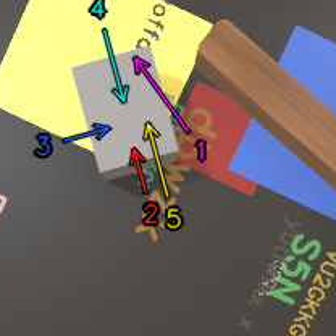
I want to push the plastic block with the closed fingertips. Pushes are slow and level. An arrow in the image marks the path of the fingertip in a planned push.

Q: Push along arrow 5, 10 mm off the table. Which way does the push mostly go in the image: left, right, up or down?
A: up

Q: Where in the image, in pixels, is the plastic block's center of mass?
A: [126, 117]

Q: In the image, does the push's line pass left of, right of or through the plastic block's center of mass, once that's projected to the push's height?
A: Right of it

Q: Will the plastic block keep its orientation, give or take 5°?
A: No.
